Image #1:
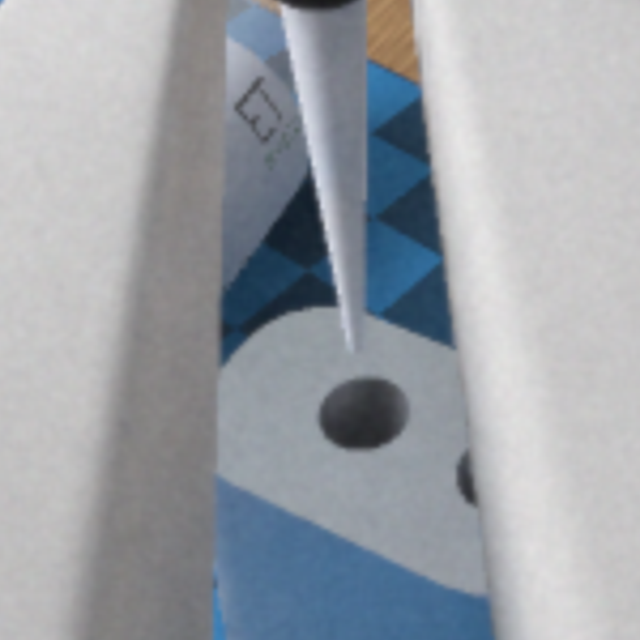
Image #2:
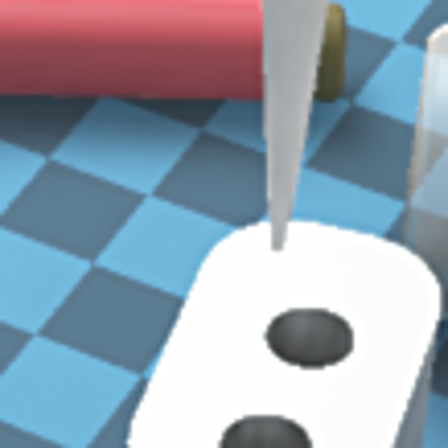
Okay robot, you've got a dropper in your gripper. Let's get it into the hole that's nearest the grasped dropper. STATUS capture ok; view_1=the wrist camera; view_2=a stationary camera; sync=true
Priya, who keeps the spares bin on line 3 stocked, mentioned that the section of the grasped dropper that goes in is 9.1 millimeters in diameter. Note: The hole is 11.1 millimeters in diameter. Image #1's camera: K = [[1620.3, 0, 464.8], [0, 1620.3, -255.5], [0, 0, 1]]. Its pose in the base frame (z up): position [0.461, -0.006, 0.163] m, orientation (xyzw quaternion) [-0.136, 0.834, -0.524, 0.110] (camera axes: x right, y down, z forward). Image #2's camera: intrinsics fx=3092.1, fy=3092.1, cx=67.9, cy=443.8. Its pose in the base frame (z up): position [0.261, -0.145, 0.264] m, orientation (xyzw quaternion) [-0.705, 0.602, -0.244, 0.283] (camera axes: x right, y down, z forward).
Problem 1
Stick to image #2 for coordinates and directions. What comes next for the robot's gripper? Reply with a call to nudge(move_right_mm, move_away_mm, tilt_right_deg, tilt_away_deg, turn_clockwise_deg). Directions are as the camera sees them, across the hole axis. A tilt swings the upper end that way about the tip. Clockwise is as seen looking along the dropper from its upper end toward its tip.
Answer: nudge(4.6, 1.9, 0, 0, 0)
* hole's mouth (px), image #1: x=364, y=412
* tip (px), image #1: x=356, y=347
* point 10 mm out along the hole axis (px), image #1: x=358, y=350
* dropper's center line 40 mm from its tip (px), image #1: x=329, y=56
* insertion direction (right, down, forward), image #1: [0.04, 0.90, 0.43]
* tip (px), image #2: x=277, y=248
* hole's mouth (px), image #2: x=309, y=337
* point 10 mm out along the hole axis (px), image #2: x=315, y=275
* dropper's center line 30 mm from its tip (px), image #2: x=292, y=42
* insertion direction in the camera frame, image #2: [0.00, 0.69, 0.72]
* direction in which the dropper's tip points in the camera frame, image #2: [0.00, 0.69, 0.72]
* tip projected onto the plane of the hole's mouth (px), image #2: x=270, y=345
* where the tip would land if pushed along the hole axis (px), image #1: x=366, y=446
